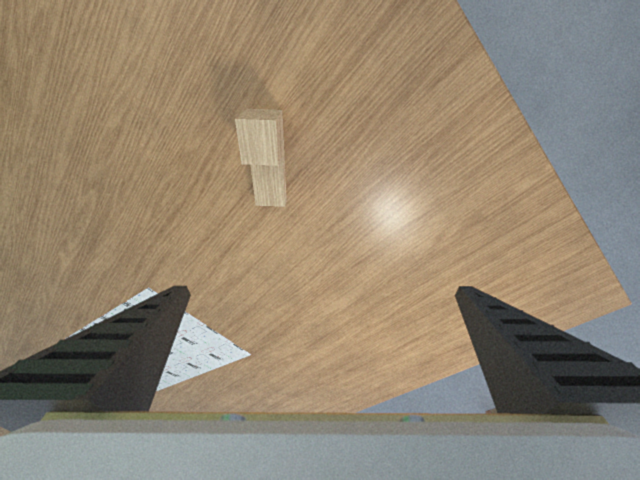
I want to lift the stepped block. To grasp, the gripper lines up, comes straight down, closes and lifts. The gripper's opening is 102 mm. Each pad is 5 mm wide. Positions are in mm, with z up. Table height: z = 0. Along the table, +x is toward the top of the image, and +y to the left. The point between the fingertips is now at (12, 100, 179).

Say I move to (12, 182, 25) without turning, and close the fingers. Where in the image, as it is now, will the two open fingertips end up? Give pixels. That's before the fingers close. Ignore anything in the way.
(169, 155) and (286, 154)

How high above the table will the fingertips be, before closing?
25 mm

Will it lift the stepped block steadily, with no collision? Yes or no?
Yes
